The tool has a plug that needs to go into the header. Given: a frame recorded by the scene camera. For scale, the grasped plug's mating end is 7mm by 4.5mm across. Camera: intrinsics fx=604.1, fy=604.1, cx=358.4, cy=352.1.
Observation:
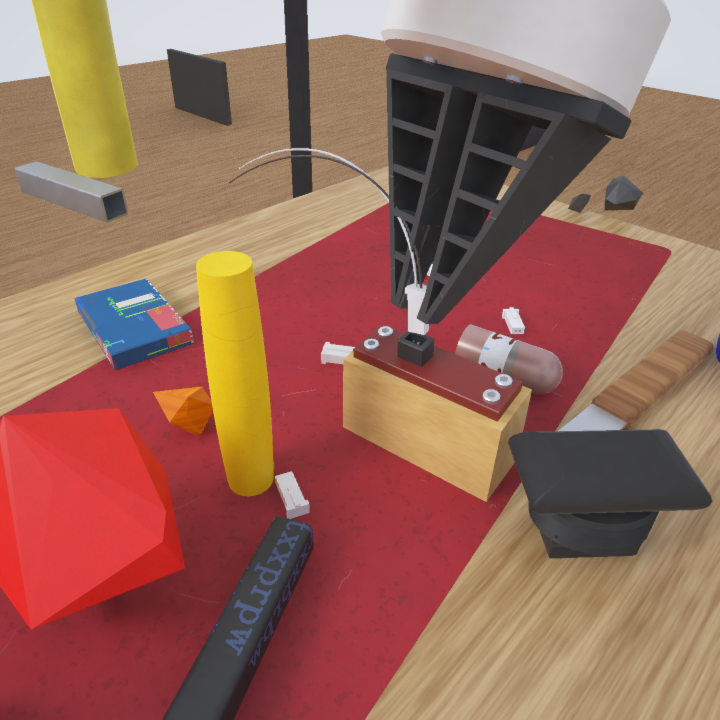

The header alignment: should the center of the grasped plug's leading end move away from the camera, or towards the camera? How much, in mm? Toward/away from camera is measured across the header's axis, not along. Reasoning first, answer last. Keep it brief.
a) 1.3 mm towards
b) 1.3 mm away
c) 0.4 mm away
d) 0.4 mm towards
Tip at (418, 330), header at (416, 338)
Gap along the axis ≈ 2.9 mm
Pushed straight in, it lands at (418, 336)
Its miss has a component of 2.1 px away from the camera
Scale that way ≈ 1.62 px/mm
Offset = 2.1 / 1.62 = 1.3 mm
So: a
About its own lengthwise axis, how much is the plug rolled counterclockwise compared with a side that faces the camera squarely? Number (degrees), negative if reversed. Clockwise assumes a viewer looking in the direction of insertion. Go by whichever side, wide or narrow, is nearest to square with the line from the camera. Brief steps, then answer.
Across its tip, its midline runs from (410, 329) to (426, 332)
Square to the camera, that would run from (409, 330) to (427, 330)
So it's rolled about 24° clockwise
So: -24
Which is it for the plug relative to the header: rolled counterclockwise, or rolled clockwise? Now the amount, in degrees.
counterclockwise, 8 degrees
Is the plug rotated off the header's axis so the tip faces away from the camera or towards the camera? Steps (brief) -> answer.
If it were straight, the plug would be seen about 52° from end-on
It's seen about 59° from end-on
Its back end leans 59 - 52 = 7° away from the camera, so its tip points towards the camera
So: towards
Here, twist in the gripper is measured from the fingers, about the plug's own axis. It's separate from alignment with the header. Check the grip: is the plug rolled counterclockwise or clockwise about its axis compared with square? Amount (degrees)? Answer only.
counterclockwise, 21 degrees
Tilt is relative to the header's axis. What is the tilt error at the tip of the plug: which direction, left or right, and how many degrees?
Right, 2°
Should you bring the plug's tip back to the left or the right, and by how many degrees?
The left, 2°
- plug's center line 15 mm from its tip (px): (418, 295)
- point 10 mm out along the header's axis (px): (416, 317)
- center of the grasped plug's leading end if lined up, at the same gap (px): (416, 332)
